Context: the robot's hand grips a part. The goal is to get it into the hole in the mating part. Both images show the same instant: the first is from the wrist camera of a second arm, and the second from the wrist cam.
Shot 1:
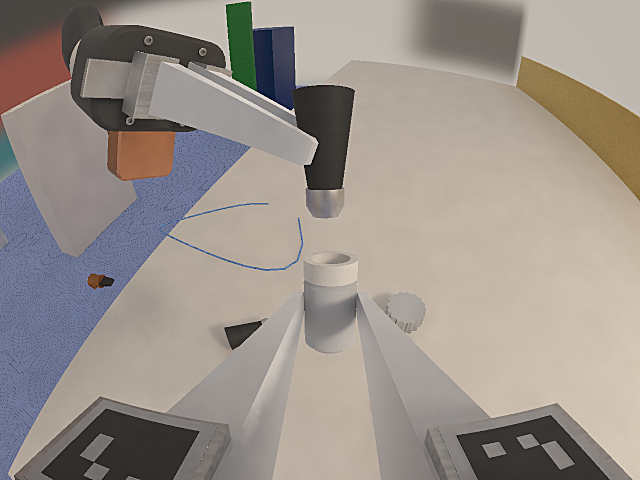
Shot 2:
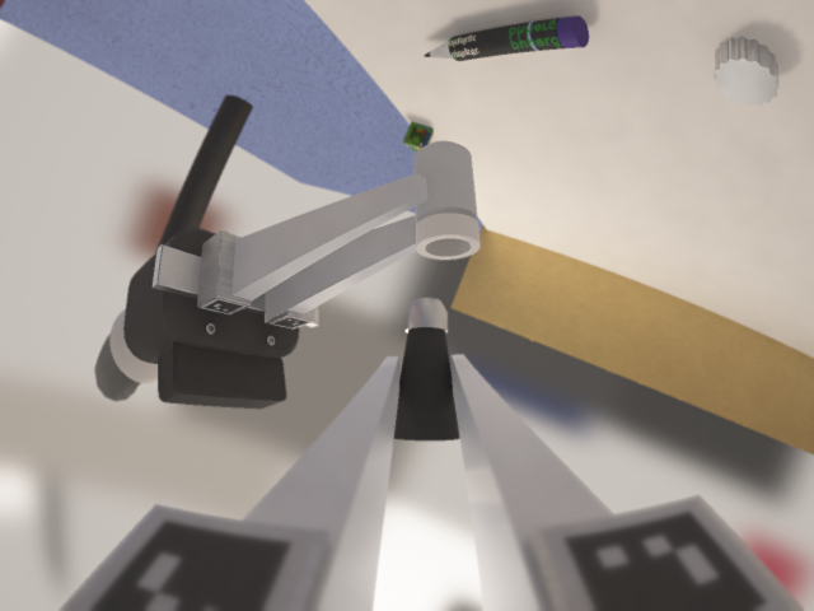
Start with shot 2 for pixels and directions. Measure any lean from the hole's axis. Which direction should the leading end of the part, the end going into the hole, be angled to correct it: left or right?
left
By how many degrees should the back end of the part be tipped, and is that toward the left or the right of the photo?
2.0°, toward the right.
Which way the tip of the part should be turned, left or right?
It should be turned to the left.
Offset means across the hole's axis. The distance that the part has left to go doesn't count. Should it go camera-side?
Yes.
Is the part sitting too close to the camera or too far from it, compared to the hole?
Too far
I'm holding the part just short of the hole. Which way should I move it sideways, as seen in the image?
Right.
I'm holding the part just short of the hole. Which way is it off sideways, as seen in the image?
Left.
